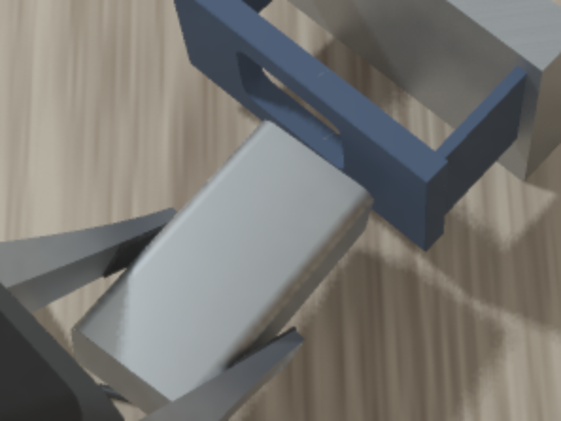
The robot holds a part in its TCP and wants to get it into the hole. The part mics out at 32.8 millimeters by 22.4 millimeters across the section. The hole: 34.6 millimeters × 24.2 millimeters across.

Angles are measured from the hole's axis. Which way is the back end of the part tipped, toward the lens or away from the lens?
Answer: Toward the lens
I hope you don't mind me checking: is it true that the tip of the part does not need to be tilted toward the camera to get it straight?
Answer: No
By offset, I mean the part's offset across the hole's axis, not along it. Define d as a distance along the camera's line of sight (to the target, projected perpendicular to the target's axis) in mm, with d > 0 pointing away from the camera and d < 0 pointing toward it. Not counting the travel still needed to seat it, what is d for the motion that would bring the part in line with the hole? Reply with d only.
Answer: 7
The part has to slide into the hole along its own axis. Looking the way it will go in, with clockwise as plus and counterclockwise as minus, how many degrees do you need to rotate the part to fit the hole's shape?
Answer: -5°
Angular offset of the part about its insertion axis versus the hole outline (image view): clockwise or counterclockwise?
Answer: clockwise
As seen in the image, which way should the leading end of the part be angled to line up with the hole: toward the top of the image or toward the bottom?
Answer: bottom
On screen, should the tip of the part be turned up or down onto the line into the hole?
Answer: down
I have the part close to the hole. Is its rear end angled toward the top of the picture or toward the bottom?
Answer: Bottom
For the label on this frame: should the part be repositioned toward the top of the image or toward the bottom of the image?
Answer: Top
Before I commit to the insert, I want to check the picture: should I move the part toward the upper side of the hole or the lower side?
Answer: Move it toward the upper side in the picture.
